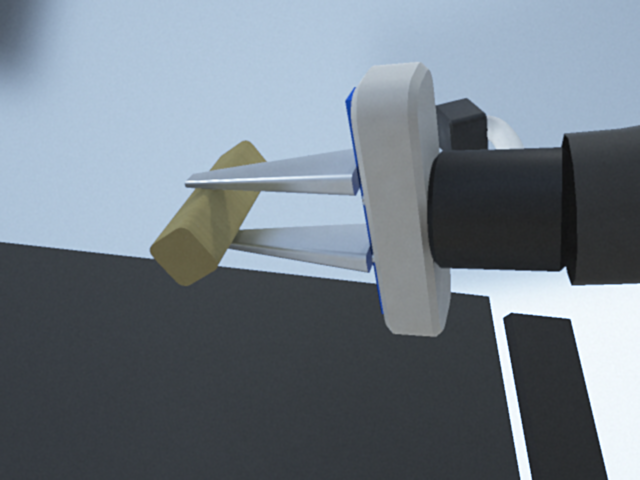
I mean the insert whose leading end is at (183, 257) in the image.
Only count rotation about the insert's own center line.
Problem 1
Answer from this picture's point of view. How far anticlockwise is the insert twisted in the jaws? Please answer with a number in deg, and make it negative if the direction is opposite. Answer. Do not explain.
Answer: +27

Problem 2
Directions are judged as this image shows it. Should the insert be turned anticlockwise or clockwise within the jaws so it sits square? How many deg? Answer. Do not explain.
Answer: Clockwise, 27 degrees

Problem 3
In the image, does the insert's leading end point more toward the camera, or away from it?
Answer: Toward

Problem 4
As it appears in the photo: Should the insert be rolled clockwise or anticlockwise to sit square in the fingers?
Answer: Clockwise

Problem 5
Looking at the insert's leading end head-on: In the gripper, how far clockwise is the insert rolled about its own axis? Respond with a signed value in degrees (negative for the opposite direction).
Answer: -27
